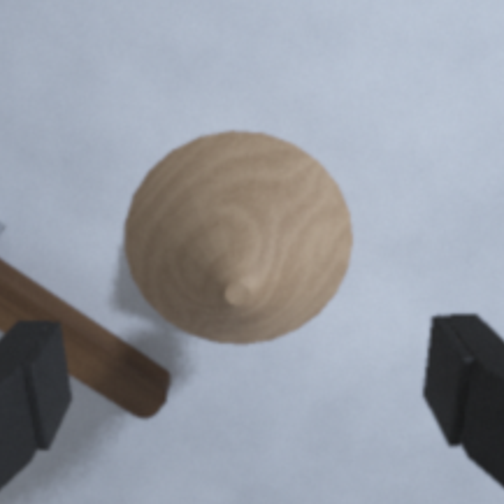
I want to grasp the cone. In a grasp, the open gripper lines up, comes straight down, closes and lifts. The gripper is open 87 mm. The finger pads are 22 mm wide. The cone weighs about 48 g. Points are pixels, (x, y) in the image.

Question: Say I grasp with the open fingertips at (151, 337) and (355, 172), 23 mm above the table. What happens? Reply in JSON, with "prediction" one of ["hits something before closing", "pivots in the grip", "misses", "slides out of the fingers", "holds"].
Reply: {"prediction": "slides out of the fingers"}
